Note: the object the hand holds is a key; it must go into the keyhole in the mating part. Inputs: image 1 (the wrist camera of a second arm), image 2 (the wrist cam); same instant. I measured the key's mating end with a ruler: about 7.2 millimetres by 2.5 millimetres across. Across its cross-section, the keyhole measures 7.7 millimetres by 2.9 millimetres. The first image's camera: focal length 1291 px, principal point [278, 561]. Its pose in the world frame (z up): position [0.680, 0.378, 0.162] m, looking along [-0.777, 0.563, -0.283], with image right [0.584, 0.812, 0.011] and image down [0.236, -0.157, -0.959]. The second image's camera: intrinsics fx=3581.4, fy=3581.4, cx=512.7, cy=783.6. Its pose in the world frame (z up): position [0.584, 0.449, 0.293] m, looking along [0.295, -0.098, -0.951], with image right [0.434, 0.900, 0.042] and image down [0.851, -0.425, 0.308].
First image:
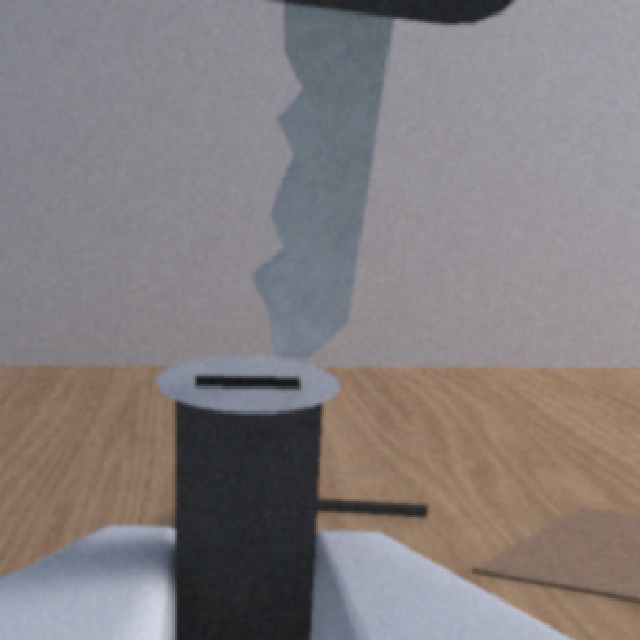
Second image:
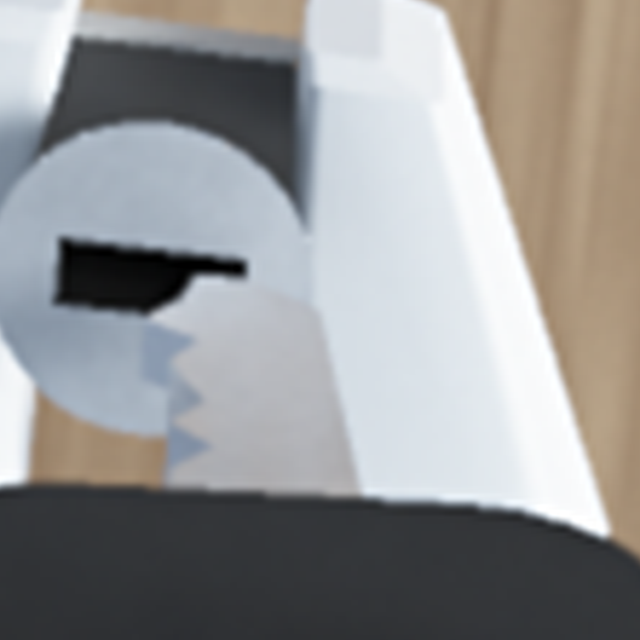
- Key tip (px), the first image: [290, 353]
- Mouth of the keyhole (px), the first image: [248, 382]
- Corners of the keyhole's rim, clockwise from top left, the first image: [195, 375], [299, 377], [302, 390], [195, 388]
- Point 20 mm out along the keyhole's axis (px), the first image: [255, 91]
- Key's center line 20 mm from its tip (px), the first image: [329, 59]
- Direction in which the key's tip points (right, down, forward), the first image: [-0.12, 0.90, 0.42]
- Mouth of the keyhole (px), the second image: [150, 281]
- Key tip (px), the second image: [222, 307]
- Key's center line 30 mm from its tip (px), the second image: [273, 623]
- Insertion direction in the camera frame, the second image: [-0.04, -0.46, 0.89]
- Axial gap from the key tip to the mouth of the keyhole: 2.2 mm
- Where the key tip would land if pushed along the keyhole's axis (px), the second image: [224, 289]
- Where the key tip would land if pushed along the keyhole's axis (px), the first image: [289, 383]
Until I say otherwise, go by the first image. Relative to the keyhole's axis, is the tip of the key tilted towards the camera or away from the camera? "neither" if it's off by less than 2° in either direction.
neither
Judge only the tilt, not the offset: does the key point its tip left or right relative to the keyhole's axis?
Left
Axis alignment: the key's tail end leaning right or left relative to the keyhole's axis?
Right
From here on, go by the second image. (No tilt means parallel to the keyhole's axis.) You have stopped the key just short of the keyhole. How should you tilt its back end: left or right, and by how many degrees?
Left, 5.2°
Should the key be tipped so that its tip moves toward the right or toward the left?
Its tip should move toward the right.
